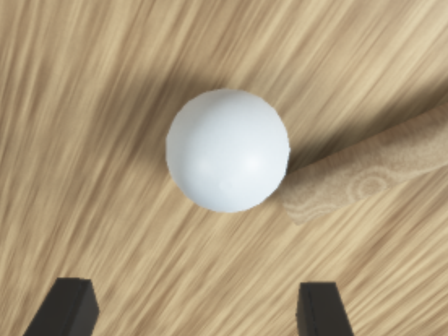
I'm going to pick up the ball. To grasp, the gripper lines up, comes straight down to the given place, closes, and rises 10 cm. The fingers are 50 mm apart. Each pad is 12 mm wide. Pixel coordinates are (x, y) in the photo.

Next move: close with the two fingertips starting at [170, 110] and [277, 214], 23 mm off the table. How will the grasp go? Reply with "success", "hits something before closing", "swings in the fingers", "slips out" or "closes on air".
success
